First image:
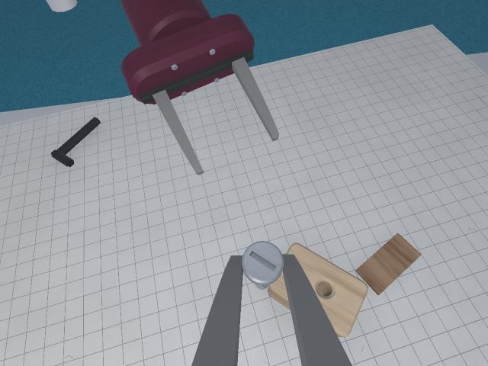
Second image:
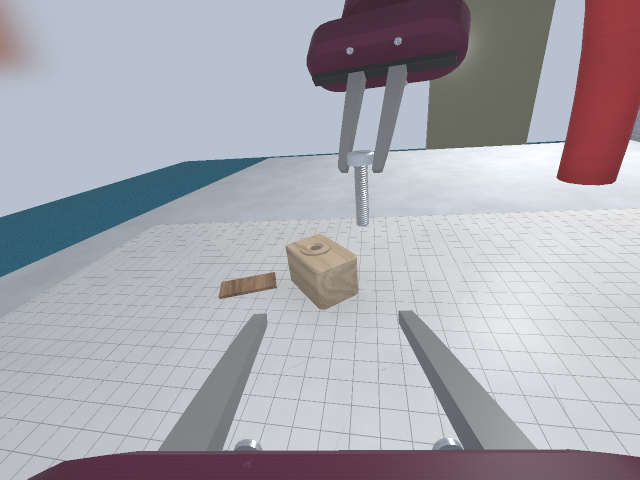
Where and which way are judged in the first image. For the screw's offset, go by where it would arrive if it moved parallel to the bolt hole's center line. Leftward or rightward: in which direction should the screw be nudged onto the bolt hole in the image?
Rightward
